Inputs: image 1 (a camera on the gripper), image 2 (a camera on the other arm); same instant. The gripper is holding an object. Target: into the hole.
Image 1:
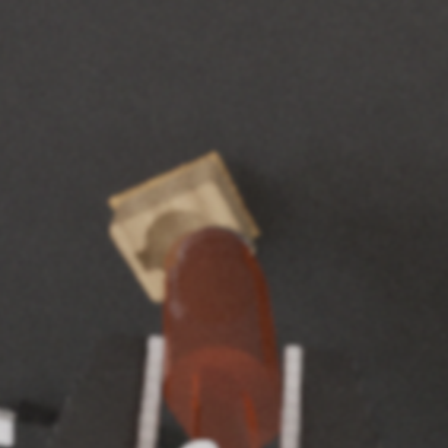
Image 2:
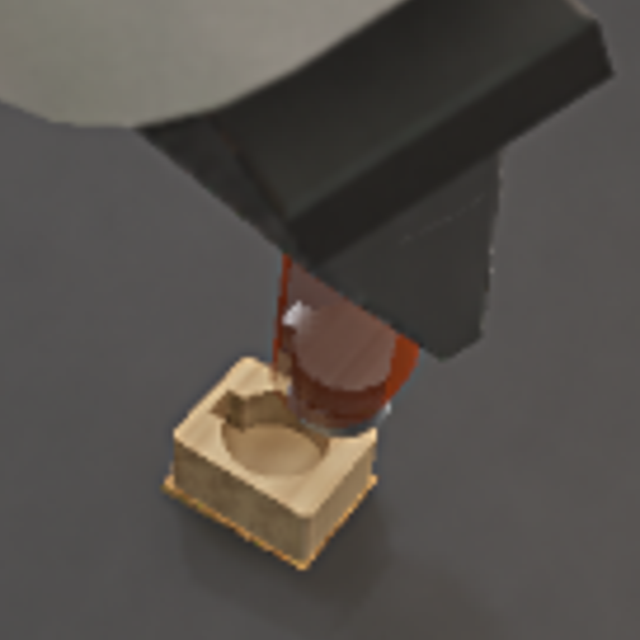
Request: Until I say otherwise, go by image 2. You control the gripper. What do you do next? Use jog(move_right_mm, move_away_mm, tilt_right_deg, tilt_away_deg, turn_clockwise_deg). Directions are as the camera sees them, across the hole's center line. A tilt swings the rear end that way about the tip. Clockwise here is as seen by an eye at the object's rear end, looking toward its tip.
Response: jog(-6.6, 2.3, -1, 4, -1)
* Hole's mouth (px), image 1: (182, 244)
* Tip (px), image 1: (215, 256)
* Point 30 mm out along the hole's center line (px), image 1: (171, 351)
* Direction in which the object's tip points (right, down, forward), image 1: [-0.06, -0.68, 0.73]
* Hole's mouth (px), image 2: (276, 433)
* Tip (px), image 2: (338, 397)
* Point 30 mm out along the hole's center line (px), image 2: (294, 254)
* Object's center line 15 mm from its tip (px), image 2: (352, 314)
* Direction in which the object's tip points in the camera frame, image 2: [-0.02, 0.68, 0.73]
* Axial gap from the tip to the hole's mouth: 11 mm
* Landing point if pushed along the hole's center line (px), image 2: (330, 457)
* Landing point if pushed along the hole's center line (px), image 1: (217, 223)

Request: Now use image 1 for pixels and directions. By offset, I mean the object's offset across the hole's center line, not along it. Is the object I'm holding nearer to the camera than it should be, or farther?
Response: It's nearer than it should be.

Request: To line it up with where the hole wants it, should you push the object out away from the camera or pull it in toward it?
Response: Push out

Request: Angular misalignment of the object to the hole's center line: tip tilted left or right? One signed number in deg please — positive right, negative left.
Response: -4

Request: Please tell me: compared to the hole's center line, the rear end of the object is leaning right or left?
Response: Right
